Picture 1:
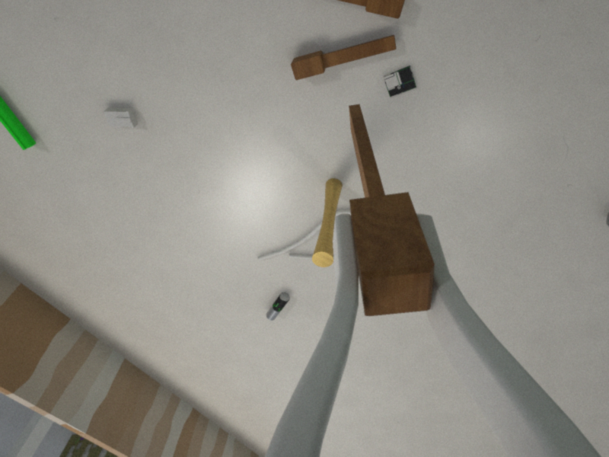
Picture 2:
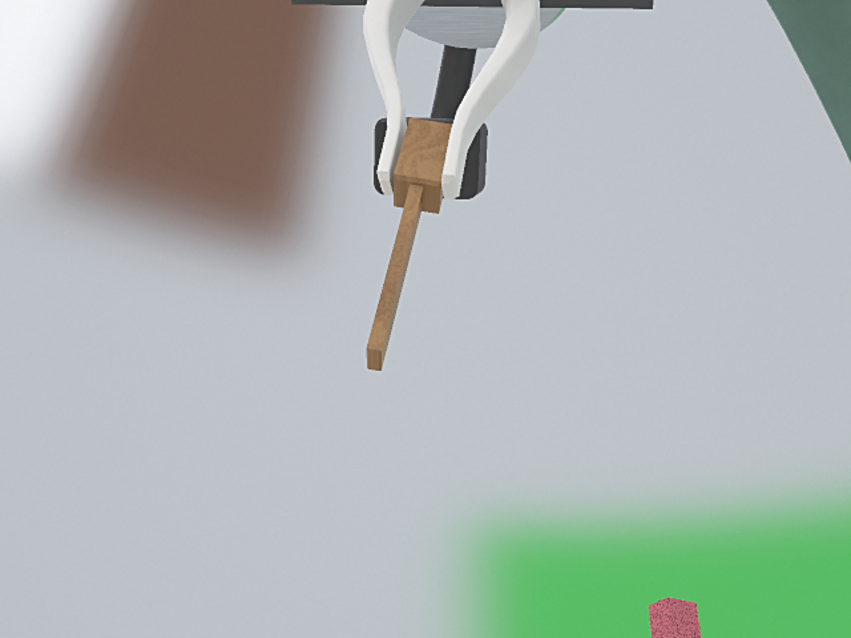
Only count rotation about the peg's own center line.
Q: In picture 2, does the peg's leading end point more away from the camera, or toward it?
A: toward
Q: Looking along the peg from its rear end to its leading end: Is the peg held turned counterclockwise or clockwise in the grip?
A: counterclockwise
